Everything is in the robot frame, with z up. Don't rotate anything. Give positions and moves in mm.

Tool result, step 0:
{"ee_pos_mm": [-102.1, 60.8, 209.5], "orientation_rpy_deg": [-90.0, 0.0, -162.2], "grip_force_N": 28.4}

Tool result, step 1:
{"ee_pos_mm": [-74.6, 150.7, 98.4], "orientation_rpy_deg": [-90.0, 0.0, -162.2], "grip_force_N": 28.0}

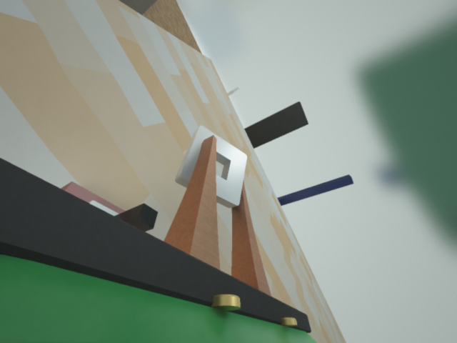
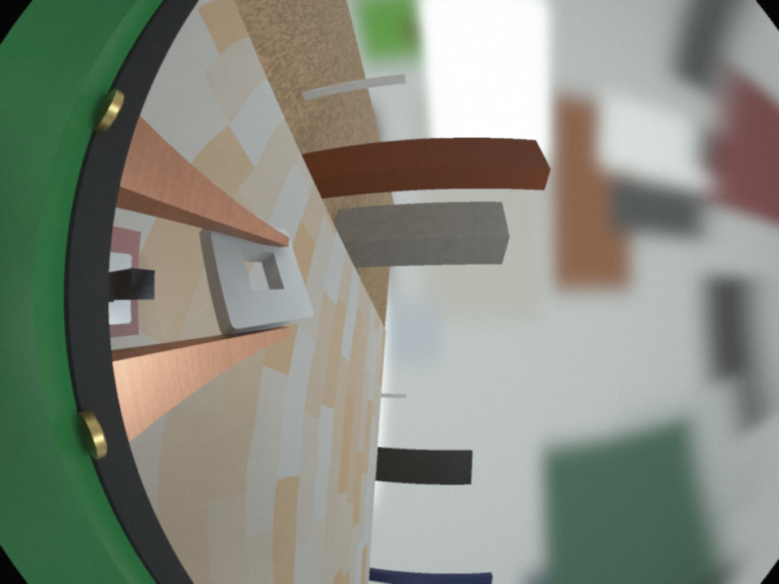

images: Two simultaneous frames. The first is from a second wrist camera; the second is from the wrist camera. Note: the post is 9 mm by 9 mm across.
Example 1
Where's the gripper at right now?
[-74.6, 150.7, 98.4]
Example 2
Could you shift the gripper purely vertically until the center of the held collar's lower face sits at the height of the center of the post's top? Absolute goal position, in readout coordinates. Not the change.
[-74.6, 150.7, 63.2]
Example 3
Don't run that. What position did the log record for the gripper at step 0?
[-102.1, 60.8, 209.5]
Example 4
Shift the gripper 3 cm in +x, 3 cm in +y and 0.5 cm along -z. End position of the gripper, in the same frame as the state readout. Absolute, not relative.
[-44.6, 180.7, 93.4]
